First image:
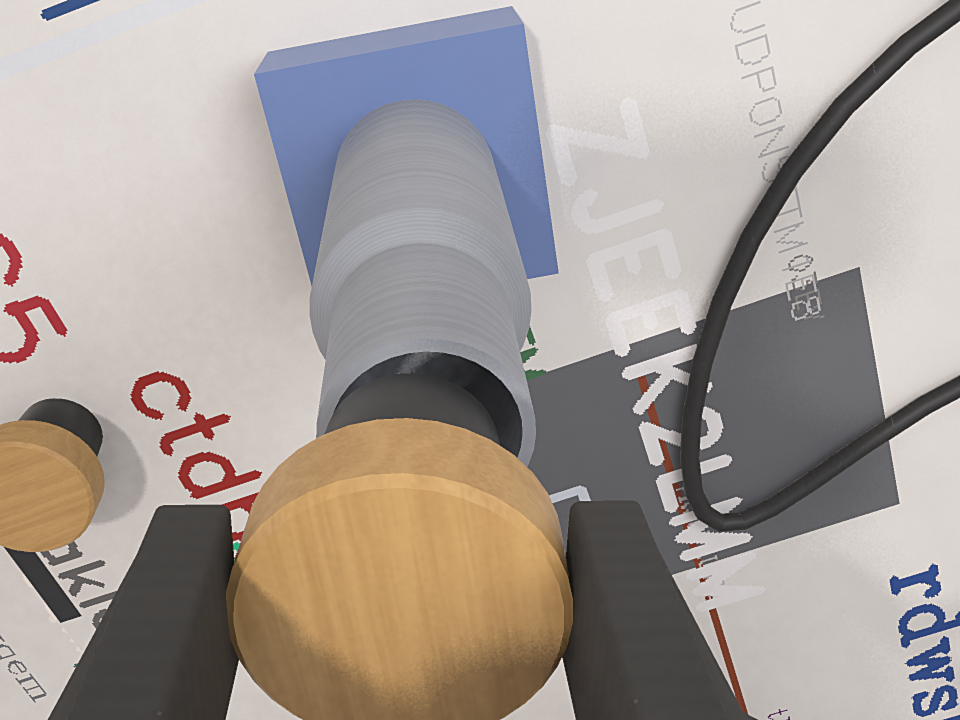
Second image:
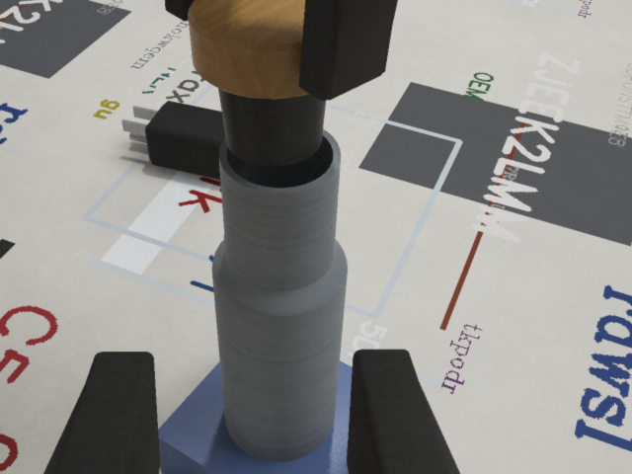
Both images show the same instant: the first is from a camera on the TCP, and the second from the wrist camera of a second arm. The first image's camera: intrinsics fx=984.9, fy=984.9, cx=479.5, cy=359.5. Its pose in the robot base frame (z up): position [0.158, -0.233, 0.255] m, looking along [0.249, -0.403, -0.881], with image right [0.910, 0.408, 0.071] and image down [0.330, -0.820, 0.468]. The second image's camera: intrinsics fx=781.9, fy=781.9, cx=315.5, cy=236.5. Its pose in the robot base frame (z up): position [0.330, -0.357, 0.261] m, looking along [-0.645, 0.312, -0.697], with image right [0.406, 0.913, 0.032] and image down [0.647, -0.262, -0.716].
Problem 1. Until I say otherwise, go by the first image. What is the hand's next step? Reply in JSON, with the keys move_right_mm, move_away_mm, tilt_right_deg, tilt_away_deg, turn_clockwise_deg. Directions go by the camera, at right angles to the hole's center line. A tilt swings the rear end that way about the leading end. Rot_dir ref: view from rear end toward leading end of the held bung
{"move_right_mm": 2.1, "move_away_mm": 0.1, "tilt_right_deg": 3, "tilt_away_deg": 1, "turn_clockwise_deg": 0}
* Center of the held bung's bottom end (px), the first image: [411, 450]
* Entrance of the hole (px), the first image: [426, 436]
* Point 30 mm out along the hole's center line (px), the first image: [433, 583]
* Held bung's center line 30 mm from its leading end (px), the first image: [401, 600]
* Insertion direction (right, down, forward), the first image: [-0.07, -0.47, 0.88]
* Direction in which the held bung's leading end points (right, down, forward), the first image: [-0.03, -0.45, 0.89]
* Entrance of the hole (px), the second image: [280, 153]
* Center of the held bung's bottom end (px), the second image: [274, 138]
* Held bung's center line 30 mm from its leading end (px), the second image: [271, 24]
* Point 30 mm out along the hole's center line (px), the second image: [280, 45]
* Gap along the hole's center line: 3.4 mm
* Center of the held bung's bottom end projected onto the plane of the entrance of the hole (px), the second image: [274, 149]
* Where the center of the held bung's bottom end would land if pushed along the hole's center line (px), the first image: [411, 437]
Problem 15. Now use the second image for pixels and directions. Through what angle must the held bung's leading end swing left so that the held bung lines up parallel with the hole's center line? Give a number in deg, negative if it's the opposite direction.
1
